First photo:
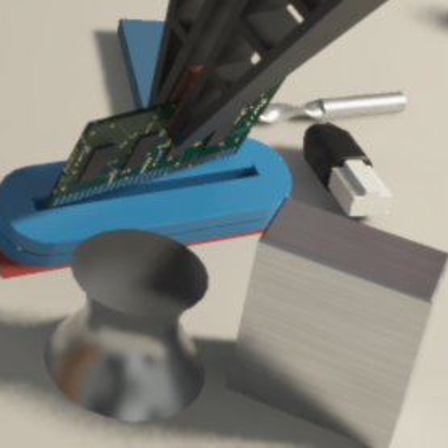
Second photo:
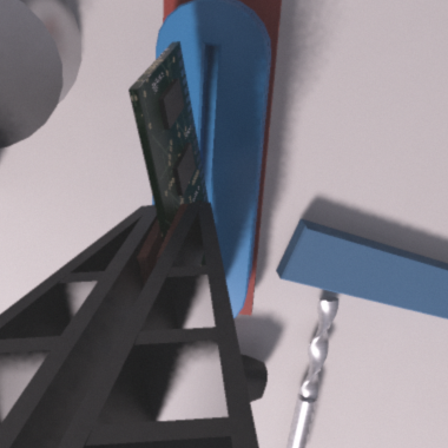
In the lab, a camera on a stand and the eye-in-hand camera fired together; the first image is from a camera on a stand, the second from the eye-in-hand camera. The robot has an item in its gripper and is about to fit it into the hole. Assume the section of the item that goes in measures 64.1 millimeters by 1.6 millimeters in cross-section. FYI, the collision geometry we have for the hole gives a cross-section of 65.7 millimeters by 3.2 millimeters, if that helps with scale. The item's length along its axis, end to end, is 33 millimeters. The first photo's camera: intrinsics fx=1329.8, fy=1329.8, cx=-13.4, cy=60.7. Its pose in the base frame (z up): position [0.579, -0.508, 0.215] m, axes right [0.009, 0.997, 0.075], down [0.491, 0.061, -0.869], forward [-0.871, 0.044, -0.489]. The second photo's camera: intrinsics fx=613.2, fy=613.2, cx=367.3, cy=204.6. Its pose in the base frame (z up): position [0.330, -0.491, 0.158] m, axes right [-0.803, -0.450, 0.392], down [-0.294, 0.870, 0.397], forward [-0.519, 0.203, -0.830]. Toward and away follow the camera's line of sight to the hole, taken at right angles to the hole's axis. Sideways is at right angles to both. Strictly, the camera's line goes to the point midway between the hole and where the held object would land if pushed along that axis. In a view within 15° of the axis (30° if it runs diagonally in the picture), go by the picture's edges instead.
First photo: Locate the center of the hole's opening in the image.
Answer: [148, 186]
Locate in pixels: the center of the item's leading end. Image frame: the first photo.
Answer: [144, 178]
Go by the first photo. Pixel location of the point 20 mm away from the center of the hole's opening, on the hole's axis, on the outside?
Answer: [170, 140]
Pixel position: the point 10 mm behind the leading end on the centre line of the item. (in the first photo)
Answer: [158, 154]
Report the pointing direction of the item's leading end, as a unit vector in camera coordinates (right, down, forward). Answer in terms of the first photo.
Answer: [-0.29, 0.67, 0.69]
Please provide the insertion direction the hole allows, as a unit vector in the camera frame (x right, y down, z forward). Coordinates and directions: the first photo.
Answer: [-0.19, 0.66, 0.73]
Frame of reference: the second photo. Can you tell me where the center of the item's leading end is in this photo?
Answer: [201, 177]
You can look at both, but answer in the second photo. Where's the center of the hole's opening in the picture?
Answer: [204, 181]
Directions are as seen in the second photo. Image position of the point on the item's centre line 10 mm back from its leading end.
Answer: [192, 197]
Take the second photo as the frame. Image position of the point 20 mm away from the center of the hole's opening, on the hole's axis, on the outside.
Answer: [187, 213]
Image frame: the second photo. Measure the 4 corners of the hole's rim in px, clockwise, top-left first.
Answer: [204, 44], [218, 46], [203, 297], [191, 296]
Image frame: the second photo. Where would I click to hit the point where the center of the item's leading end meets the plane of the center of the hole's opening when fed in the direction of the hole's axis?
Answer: [204, 171]
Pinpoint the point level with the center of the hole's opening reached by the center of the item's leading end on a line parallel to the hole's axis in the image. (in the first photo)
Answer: [139, 188]
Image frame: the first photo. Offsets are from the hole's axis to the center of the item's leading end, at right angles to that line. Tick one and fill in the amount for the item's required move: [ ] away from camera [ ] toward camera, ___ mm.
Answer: Away from camera, 2 mm
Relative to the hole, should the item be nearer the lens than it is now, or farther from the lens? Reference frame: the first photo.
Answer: Farther
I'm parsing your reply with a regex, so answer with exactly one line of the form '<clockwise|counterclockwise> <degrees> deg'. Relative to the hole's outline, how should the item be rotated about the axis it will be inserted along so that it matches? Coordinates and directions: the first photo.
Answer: clockwise 11 deg
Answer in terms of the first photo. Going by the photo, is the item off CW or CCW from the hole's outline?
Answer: It's off 11° CCW.
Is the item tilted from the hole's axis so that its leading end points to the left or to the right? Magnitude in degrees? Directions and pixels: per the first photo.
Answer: left, 5 deg
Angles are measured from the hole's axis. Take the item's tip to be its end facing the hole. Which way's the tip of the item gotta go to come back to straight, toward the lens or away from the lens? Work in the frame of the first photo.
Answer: Away
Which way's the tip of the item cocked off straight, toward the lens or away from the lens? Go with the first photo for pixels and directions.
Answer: Toward
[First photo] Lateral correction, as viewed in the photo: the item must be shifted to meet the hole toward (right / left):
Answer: Right
